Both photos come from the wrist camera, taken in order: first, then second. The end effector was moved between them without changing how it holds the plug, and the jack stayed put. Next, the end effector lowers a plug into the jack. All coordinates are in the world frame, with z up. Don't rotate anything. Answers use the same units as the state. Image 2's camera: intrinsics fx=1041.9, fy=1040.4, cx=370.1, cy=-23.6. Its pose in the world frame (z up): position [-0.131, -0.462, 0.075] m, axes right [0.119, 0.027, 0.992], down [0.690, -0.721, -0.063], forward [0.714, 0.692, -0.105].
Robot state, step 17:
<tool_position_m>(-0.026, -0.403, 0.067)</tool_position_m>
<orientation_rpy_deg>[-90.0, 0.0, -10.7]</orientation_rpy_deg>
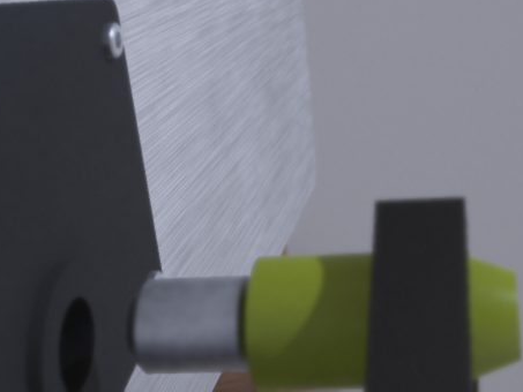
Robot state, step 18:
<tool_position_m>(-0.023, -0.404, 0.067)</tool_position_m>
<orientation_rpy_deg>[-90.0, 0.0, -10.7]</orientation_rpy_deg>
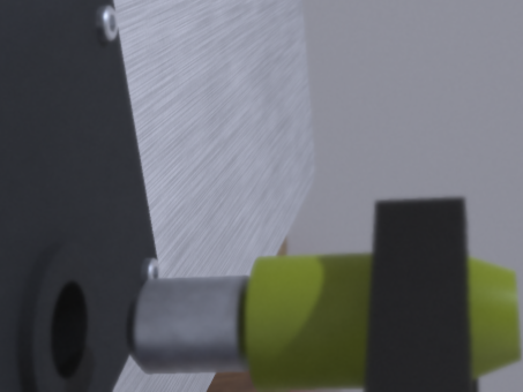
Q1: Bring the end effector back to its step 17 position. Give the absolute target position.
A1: (-0.026, -0.403, 0.067)

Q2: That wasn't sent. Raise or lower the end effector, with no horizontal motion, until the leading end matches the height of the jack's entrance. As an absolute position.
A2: (-0.023, -0.404, 0.059)
